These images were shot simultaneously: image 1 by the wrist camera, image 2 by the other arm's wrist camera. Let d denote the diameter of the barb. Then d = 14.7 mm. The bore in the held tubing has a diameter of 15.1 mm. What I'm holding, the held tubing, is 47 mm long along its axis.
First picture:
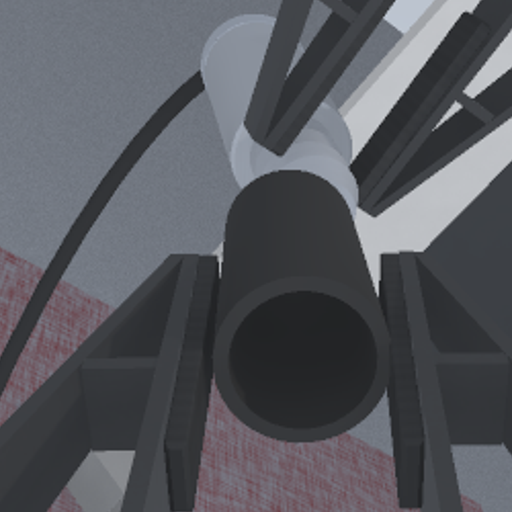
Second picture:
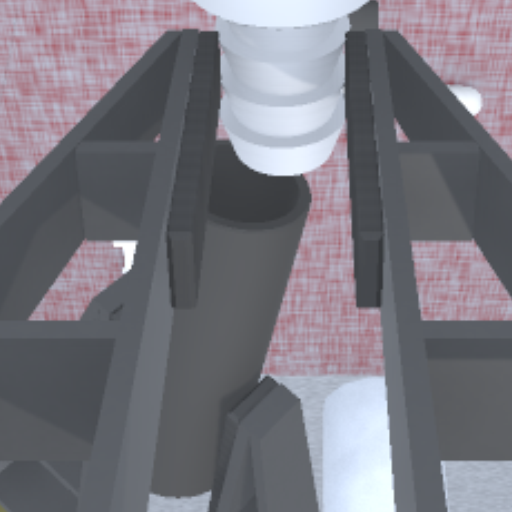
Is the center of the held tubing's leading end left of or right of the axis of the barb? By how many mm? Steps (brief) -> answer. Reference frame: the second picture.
Leading end at (239, 182), barb at (284, 143)
Gap along the axis ≈ 7.8 mm
Pushed straight on, it lands at (236, 131)
Its miss has a component of 46.9 px left
Scale that way ≈ 8.52 px/mm
Offset = 46.9 / 8.52 = 5.5 mm
Final answer: 5.5 mm left
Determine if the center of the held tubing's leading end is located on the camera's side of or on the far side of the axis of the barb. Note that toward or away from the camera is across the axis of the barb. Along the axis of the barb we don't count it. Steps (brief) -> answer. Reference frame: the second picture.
The second picture: leading end at (239, 182), barb at (284, 143)
The first picture: leading end at (289, 231), barb at (318, 214)
Let g be the gap along the axis, d the offset away from the second picture's camera, and s the offset to the right in the second picture
s ≈ -5.5 mm
In the second picture it looks 4.6 mm out along the axis: 0.78 g - 0.63 d - 0.02 s = 4.6
In the first picture it looks -4.8 mm across the axis (right is positive): -0.88 d + 0.47 s = -4.8
Solving: g = 7.8 mm, d = 2.5 mm
Final answer: far side
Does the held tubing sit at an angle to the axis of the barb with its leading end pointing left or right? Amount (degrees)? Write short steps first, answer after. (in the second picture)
Leading end at (239, 182)
30 mm back along its center line: (194, 358)
If it were straight, that would be at (246, 350)
The difference has a component of 51.3 px left
At about 7.41 px/mm, that's 51.3 / 7.41 = 6.9 mm
Its rear end leans asin(6.9 / 30) = 13° that way, so its leading end points right
Final answer: 13° right
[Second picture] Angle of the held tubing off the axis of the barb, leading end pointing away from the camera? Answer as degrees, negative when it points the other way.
3
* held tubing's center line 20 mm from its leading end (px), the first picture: (294, 276)
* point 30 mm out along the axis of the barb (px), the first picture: (365, 318)
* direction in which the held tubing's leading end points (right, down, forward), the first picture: [-0.08, -0.29, 0.95]
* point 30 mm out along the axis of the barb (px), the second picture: (286, 323)
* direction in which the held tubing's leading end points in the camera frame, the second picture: [0.23, -0.84, -0.49]
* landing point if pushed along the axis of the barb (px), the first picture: (280, 207)
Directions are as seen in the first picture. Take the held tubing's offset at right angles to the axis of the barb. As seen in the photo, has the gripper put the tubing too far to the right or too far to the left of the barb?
It has put it too far to the left.
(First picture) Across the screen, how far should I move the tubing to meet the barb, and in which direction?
4.9 mm to the right
